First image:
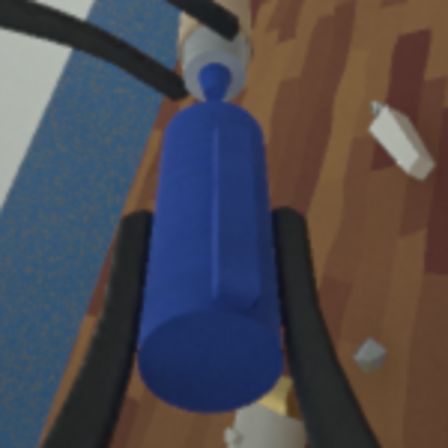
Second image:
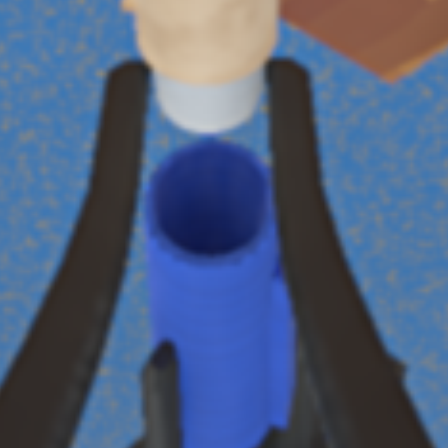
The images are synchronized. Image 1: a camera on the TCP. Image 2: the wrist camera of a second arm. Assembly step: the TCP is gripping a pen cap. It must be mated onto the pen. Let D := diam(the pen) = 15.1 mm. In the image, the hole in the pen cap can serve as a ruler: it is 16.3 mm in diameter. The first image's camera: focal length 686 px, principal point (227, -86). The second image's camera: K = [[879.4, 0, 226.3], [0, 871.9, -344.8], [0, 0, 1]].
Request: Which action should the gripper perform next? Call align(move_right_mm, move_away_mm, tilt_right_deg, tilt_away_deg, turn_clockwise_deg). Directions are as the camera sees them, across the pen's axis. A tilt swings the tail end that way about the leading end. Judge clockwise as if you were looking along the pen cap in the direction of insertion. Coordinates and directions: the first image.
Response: align(0.0, -0.1, 0, 0, 0)
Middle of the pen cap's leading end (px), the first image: (214, 141)
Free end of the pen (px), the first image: (214, 94)
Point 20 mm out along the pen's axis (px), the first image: (213, 159)
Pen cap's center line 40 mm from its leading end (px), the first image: (210, 337)
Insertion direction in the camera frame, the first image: [-0.01, -0.35, 0.94]
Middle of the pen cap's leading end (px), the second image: (211, 198)
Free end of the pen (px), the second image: (210, 122)
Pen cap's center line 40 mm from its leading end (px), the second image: (216, 374)
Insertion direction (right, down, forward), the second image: [-0.01, -0.93, -0.37]
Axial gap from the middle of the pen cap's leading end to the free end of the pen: 15 mm
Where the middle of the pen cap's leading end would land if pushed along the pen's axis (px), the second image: (209, 121)
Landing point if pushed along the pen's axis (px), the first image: (214, 95)
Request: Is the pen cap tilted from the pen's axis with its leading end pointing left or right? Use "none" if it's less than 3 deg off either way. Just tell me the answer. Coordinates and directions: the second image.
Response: none
